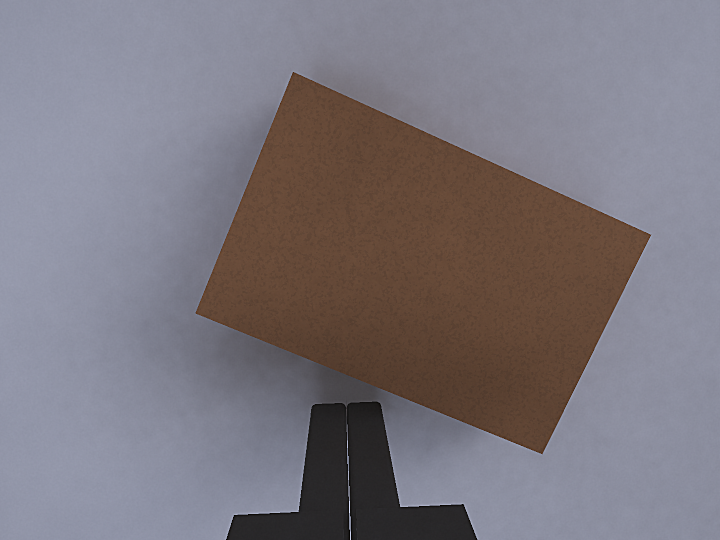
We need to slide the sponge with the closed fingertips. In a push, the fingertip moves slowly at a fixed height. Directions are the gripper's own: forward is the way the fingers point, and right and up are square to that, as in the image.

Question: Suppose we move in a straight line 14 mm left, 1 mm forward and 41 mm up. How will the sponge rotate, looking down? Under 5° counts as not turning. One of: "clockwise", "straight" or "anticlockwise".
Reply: clockwise

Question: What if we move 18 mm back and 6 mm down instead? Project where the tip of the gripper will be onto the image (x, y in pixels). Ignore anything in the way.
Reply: [348, 488]
